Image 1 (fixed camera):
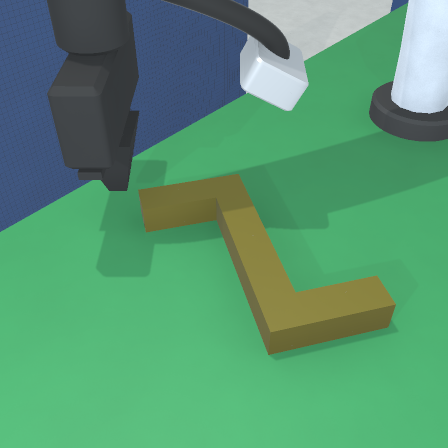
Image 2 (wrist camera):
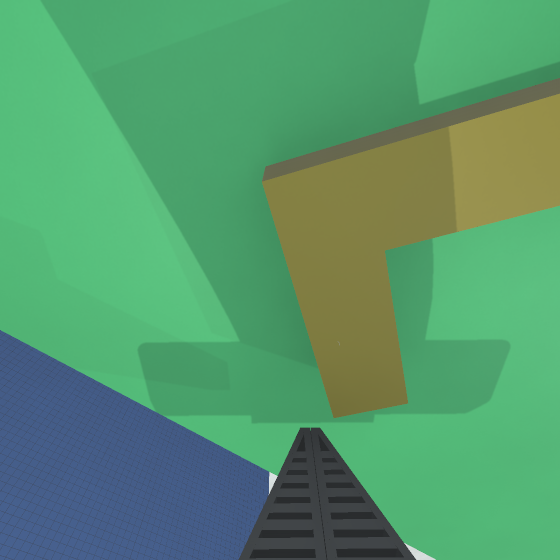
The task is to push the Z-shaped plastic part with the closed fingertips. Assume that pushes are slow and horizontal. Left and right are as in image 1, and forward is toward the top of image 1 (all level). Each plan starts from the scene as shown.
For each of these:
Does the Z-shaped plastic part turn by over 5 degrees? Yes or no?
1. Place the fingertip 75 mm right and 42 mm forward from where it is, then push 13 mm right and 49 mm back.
No
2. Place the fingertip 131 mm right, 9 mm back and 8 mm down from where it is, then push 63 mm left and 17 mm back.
Yes
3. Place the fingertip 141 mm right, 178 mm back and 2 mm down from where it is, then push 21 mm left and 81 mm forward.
No
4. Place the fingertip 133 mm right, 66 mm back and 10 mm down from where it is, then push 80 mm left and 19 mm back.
Yes
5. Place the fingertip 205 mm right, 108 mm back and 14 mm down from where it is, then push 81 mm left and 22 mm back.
Yes
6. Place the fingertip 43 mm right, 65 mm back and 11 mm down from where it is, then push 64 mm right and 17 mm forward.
Yes
